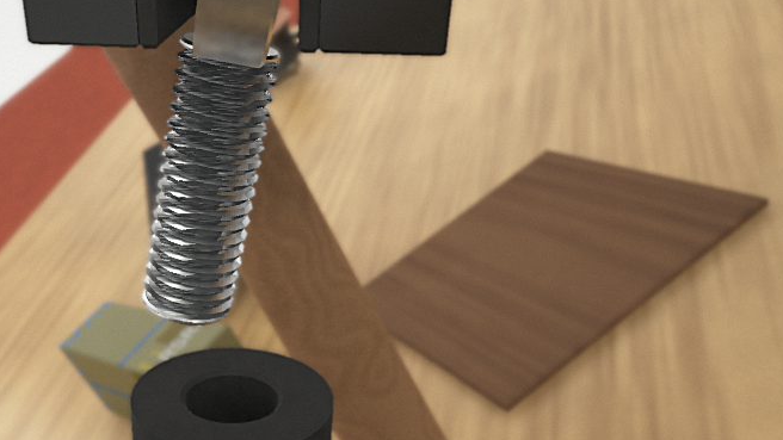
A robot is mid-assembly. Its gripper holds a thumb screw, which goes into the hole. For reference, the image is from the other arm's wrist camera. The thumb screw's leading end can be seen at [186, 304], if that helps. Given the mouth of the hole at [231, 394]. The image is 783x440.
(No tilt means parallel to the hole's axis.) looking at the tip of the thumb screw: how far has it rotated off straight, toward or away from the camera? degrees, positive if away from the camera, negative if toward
+3°
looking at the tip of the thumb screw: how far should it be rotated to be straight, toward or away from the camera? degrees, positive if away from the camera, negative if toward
-3°
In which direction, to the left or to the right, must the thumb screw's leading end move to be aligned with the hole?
right
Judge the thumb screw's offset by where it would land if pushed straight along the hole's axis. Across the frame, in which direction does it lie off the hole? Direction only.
left
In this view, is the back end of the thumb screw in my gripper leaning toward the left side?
No
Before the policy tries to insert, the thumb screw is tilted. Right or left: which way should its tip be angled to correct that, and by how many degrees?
Right, 10 degrees
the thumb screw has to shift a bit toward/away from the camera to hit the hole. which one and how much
toward, 0.9 mm
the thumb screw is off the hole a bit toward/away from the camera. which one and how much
away, 0.9 mm
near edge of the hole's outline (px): [233, 420]
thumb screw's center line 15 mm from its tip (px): [215, 137]
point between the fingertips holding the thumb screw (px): [254, 17]
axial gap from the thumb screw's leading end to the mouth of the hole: 8.5 mm
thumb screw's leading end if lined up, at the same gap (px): [232, 308]
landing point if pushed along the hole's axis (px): [187, 390]
